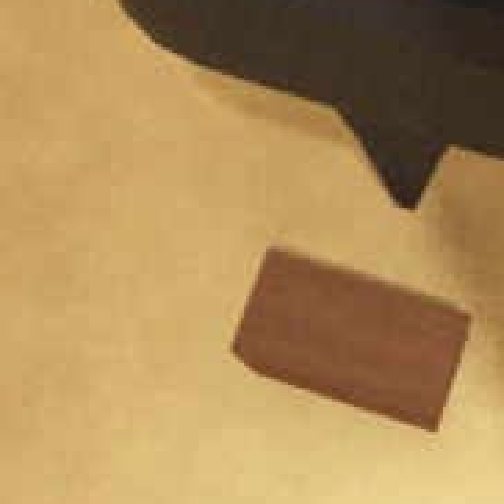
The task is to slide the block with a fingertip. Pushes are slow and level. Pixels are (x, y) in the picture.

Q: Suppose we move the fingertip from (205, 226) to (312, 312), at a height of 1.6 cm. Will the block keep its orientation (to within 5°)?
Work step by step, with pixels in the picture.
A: In the picture, it goes mostly right.
The center of mass is at (356, 346).
The push's line passes through the center of mass.
Pushing right, through the center of mass, slides it with almost no turn.
Answer: Yes
